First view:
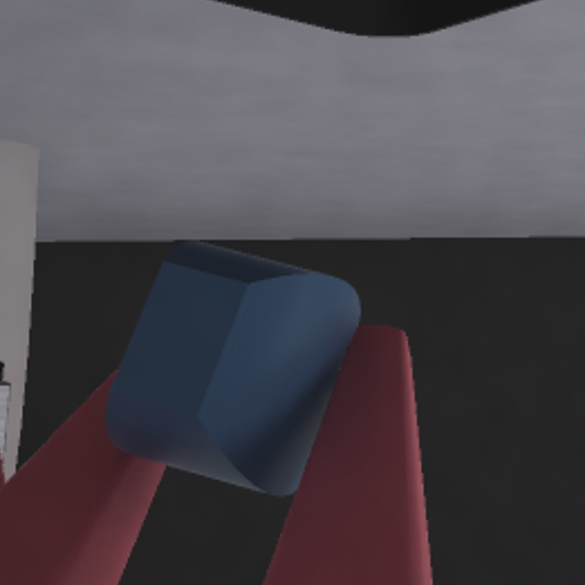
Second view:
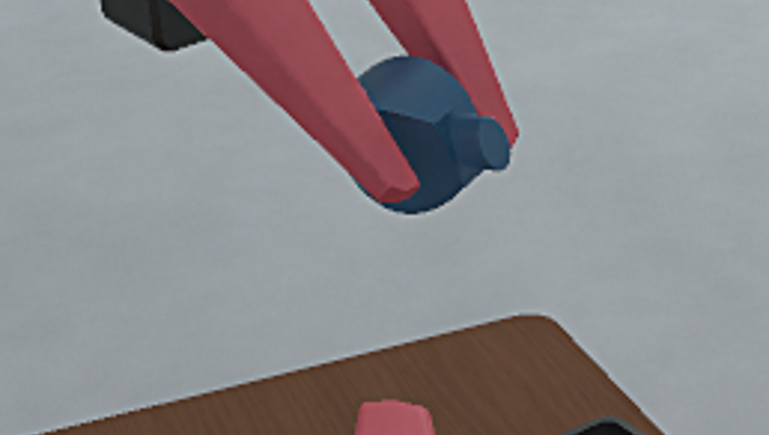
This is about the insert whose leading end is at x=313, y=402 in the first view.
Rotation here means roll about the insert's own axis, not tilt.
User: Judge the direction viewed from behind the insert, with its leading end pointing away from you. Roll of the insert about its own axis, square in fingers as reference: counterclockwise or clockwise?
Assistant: Clockwise
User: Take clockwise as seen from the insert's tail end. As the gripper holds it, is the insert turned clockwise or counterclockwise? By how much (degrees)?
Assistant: Clockwise, 17°
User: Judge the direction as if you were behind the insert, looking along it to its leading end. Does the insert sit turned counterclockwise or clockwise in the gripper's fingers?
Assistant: Clockwise
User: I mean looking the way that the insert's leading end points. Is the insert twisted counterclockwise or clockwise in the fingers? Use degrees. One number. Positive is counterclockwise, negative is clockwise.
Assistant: -17
